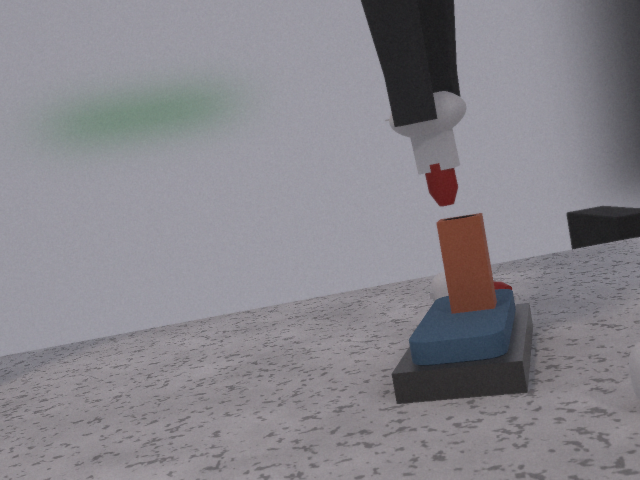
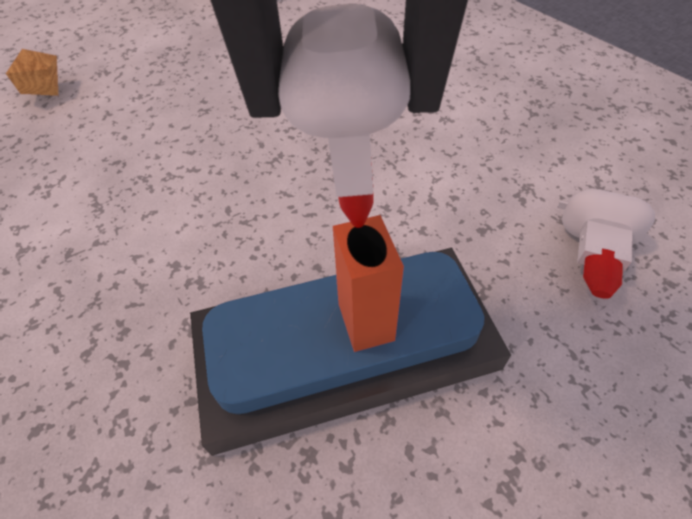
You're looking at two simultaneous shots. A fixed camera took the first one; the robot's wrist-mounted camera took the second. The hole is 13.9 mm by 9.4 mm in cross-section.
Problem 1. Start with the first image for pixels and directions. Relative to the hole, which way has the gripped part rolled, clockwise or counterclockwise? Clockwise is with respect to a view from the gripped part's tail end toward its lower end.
Clockwise
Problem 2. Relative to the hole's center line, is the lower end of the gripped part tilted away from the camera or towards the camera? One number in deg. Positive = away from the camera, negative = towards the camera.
3
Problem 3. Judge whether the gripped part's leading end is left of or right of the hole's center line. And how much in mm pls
Left, 4 mm
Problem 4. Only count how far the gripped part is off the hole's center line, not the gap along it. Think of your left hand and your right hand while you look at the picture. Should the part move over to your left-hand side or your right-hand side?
It should move over to the right-hand side.
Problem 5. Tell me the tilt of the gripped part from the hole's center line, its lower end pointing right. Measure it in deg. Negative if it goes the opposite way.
2
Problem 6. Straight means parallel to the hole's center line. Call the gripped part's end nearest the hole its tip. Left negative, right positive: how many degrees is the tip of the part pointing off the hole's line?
2°
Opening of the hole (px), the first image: [459, 217]
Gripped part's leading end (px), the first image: [446, 205]
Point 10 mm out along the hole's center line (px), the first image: [455, 193]
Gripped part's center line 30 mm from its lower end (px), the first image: [431, 132]
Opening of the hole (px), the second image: [366, 245]
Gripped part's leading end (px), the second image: [358, 217]
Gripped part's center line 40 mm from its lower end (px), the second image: [342, 56]
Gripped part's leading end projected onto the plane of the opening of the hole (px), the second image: [358, 233]
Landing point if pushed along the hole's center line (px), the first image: [449, 219]
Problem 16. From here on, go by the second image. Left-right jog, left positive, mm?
-2 mm
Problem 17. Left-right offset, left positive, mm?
2 mm
